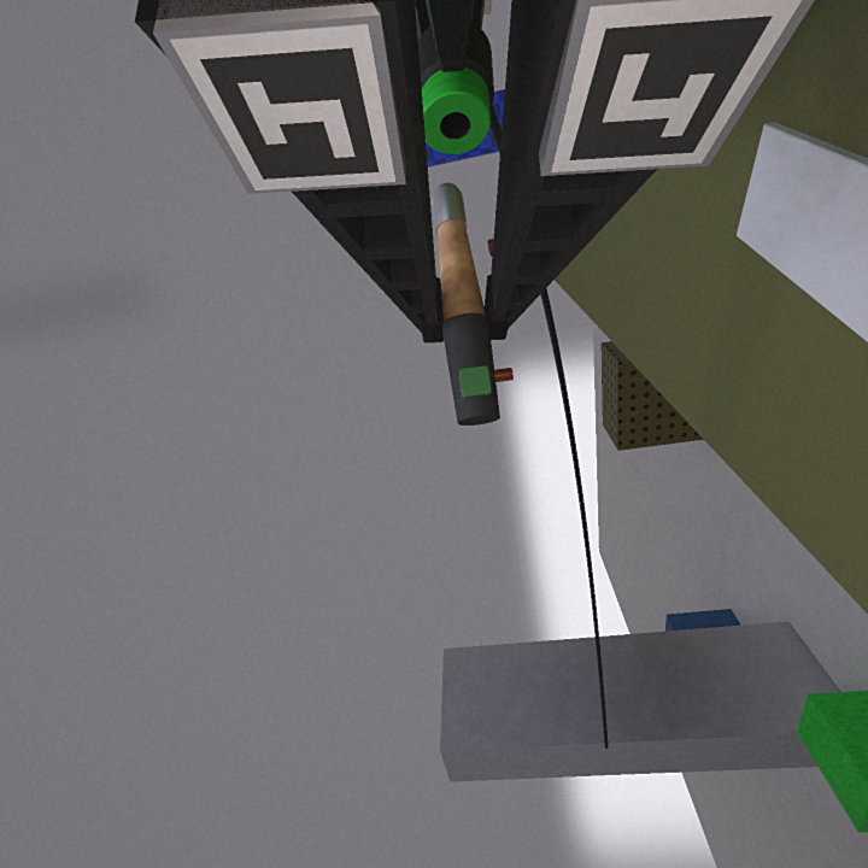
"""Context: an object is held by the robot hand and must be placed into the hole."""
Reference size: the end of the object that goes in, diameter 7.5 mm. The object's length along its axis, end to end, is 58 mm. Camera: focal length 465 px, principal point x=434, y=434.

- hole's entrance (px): x=455, y=126
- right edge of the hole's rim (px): x=469, y=125
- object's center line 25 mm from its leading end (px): x=459, y=284
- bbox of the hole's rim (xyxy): [440, 113, 469, 138]
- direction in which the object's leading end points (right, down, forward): [-0.12, -0.97, 0.19]
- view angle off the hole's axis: 42°

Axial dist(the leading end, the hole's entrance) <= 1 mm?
no
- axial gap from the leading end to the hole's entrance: 26 mm
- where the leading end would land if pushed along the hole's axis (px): x=443, y=106

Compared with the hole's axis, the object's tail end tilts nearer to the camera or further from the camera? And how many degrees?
further, 4°

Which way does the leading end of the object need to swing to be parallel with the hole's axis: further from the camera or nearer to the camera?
further

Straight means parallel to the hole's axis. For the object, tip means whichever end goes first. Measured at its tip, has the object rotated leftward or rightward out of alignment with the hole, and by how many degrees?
Leftward, 5°

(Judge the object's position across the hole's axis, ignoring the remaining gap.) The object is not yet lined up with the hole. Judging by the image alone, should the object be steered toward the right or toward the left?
Toward the right

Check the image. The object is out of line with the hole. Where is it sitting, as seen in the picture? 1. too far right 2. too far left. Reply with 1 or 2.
2

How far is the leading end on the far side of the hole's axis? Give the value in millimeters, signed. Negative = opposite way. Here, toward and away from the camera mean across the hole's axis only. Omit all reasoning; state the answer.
-6

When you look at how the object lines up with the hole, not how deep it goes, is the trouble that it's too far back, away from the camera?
No
